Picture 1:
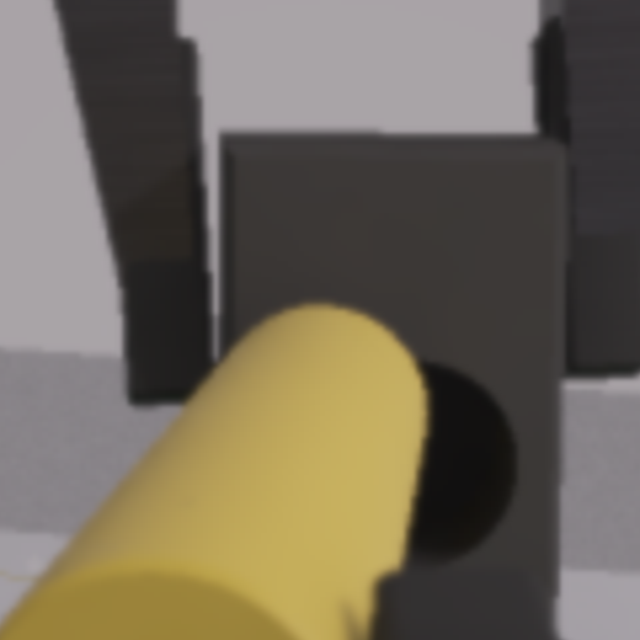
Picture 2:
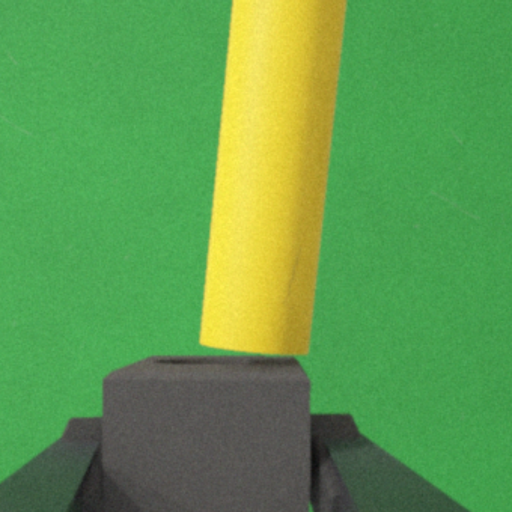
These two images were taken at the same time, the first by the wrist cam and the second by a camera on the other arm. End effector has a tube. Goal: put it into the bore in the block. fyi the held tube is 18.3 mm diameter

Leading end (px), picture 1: (319, 412)
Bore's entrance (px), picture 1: (412, 465)
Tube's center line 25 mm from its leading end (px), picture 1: (302, 448)
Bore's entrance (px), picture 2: (206, 361)
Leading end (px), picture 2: (254, 347)
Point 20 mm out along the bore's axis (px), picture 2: (207, 246)
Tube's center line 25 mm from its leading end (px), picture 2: (269, 198)
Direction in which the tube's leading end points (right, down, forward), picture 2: [-0.10, 0.99, 0.09]
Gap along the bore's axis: 2.6 mm
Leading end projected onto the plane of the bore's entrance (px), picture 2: (254, 363)
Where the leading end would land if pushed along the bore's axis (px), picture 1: (318, 407)
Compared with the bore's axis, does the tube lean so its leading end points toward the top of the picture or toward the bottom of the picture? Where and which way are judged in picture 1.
Down
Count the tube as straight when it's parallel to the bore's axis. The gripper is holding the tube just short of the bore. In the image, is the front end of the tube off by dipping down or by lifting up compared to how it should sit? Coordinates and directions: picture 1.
down
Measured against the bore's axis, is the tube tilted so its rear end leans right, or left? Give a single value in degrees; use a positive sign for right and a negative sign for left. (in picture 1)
-5.6
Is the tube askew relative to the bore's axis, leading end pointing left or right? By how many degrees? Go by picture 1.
5.6° right
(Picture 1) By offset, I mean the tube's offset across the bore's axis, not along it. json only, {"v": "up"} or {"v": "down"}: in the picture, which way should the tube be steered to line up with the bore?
{"v": "down"}
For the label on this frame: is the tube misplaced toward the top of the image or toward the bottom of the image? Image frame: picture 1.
Top
